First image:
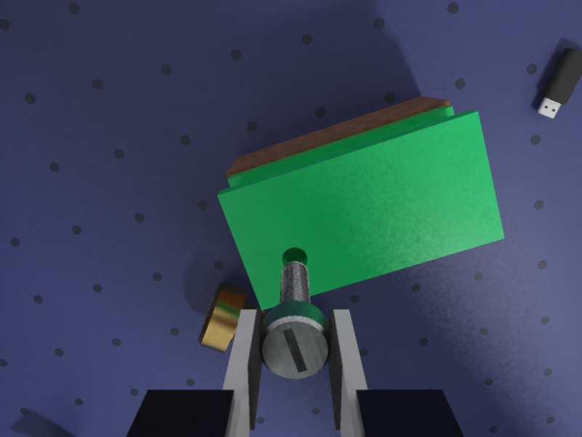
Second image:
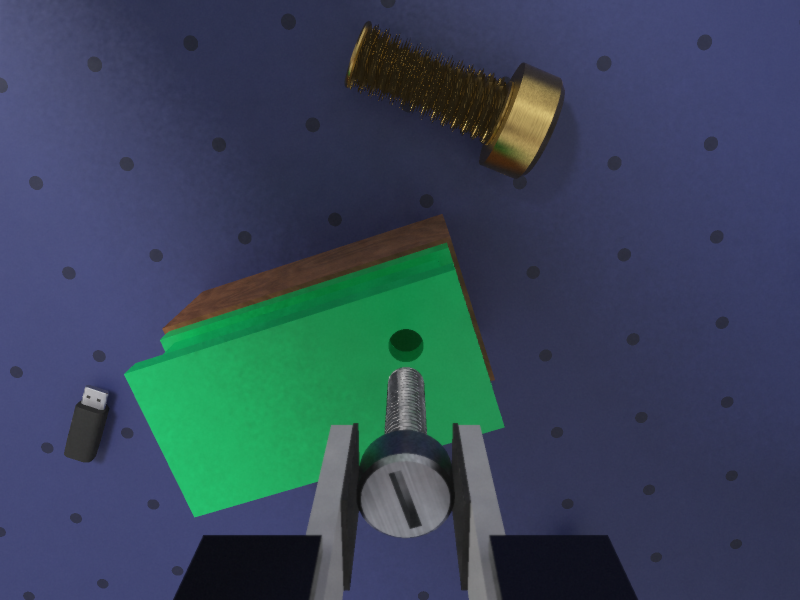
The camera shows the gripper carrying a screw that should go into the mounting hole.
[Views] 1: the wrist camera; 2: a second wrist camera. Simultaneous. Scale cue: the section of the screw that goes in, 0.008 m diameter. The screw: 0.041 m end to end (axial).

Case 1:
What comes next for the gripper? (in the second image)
Move the screw 2.3 mm nearer to the camera. Then guide it straight in.
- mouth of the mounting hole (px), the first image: [294, 259]
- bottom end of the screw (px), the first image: [294, 273]
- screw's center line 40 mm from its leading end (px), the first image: [295, 347]
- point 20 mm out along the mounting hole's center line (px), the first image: [294, 285]
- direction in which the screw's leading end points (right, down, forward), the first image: [0.00, -0.27, 0.96]
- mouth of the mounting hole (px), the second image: [406, 345]
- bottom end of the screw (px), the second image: [406, 382]
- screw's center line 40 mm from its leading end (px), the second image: [405, 495]
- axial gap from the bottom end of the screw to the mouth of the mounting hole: 16.1 mm
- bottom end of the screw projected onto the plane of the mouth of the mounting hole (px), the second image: [405, 354]
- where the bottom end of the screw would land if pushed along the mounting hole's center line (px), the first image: [294, 253]
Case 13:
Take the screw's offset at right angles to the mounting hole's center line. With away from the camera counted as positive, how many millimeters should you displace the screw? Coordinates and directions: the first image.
2.3 mm
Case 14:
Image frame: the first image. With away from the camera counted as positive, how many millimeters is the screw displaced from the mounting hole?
-2.3 mm
